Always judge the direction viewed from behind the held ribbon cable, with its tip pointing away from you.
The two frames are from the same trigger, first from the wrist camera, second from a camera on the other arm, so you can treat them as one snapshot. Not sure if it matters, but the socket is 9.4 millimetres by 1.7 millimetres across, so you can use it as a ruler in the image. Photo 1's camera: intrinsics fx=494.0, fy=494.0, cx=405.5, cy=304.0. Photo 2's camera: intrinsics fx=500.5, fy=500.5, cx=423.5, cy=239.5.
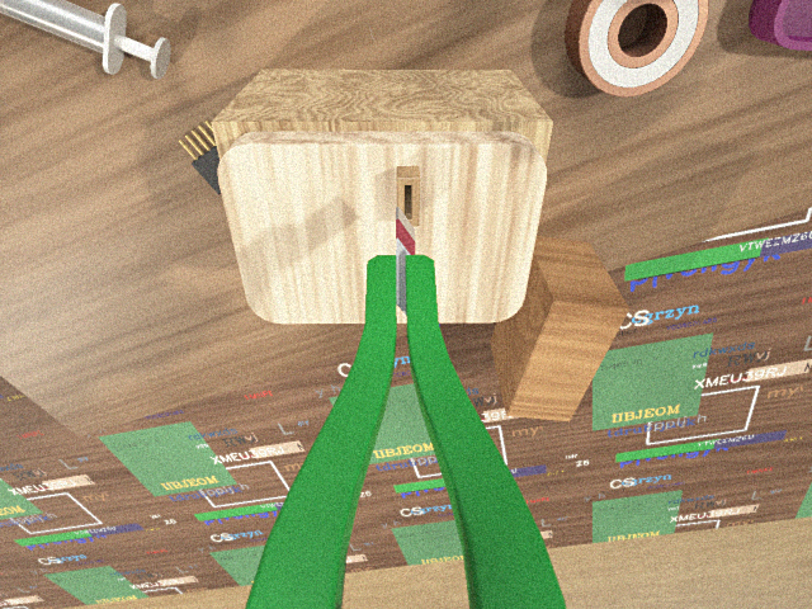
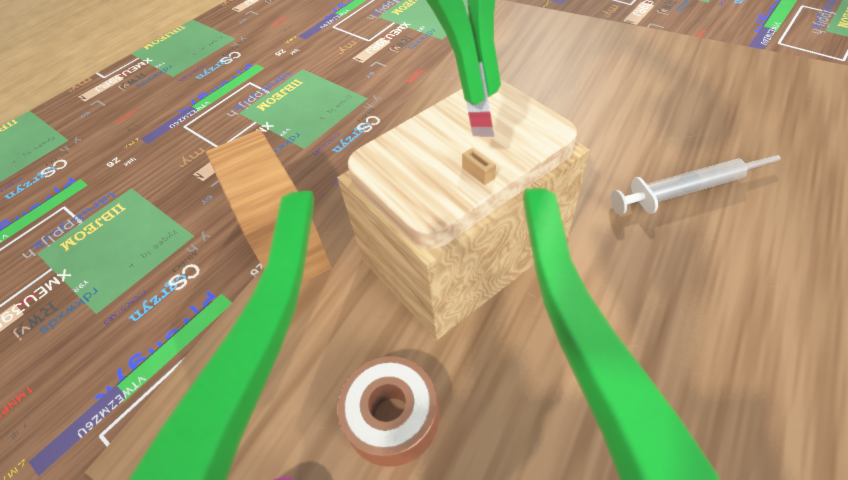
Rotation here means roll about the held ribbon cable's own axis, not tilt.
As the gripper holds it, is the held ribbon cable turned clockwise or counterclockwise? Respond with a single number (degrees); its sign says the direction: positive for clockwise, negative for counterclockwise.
-28
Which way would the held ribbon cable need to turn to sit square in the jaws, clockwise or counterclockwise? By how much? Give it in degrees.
Clockwise, 28°
